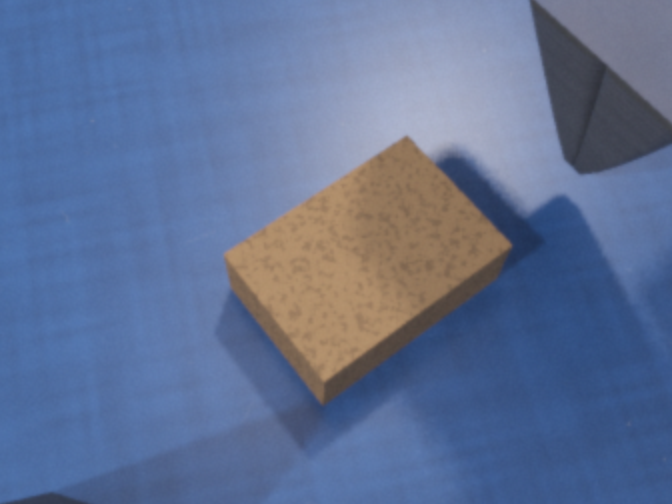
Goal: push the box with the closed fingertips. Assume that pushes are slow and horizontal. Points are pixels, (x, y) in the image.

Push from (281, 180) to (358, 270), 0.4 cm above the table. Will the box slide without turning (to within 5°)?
Yes
